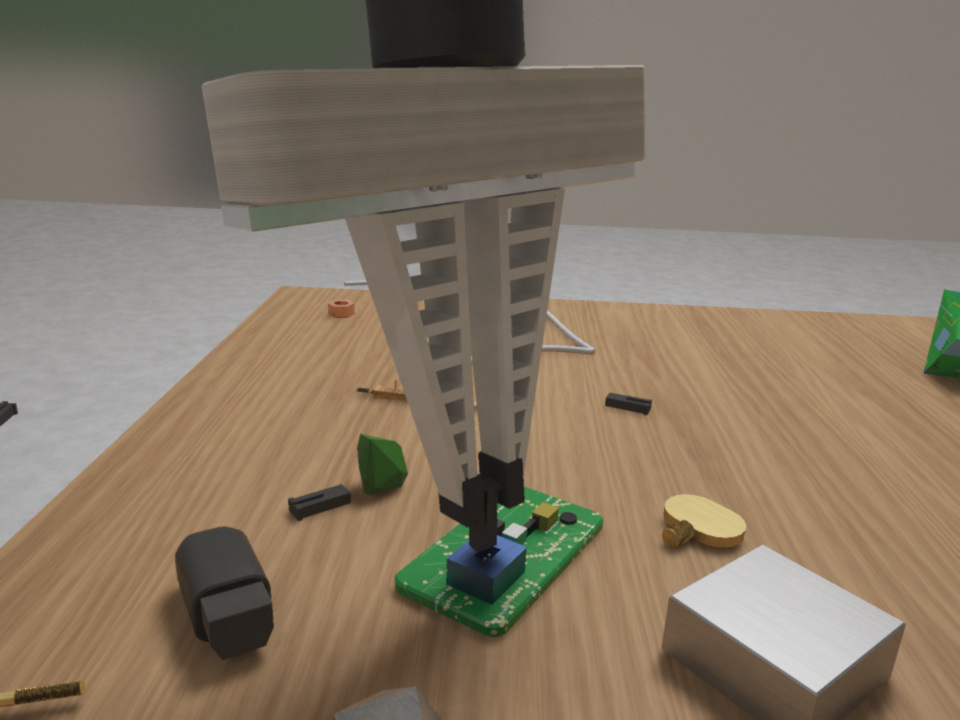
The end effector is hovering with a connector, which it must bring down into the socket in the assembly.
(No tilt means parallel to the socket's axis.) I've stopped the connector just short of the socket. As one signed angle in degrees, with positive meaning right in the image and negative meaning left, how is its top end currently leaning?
-2°

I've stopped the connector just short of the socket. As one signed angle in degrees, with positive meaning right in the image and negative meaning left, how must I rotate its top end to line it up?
2°

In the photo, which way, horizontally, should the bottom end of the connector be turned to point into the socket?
Left

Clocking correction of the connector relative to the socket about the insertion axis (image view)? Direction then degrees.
CCW 23 deg

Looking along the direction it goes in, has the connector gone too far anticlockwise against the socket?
No

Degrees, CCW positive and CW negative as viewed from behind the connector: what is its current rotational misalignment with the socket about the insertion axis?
-23°

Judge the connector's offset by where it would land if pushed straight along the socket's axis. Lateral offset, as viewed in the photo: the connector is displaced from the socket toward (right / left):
Left

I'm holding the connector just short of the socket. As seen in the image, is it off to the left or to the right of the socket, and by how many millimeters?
To the left, 1.6 mm

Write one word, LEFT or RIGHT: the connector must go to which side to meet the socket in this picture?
RIGHT

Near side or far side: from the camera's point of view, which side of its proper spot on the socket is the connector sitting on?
Far side

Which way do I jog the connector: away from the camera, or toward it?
toward
